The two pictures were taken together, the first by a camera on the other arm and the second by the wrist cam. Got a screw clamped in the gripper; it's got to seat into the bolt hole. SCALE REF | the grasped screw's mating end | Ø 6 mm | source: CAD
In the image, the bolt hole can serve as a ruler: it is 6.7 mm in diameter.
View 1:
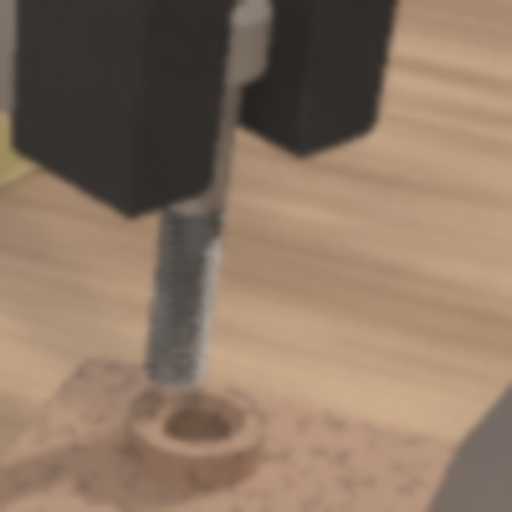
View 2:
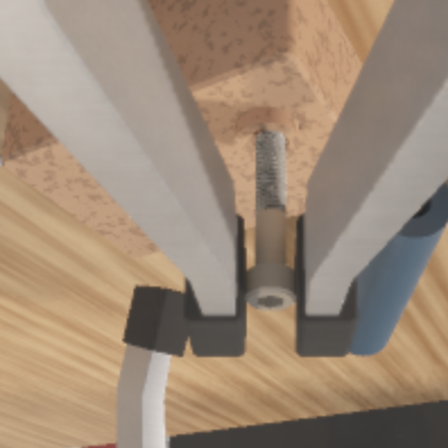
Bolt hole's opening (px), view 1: (197, 417)
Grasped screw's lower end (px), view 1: (174, 374)
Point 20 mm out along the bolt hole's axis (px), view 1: (222, 216)
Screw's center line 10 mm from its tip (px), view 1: (185, 276)
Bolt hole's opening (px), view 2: (266, 143)
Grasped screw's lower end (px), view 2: (270, 138)
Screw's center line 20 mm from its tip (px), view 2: (270, 228)
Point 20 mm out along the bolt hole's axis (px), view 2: (266, 231)
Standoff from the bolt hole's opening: 2.1 mm
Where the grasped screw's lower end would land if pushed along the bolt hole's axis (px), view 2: (270, 129)
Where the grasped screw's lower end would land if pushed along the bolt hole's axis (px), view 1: (172, 394)
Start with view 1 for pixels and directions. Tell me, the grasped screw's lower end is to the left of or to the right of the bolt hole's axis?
Left
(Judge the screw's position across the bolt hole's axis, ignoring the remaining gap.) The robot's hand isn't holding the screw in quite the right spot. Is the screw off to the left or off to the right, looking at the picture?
It's off to the left.
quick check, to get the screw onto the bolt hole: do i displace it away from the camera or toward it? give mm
toward the camera, 3.8 mm
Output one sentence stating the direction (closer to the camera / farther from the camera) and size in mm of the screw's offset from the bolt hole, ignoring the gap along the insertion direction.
The screw is 3.8 mm farther from the camera.
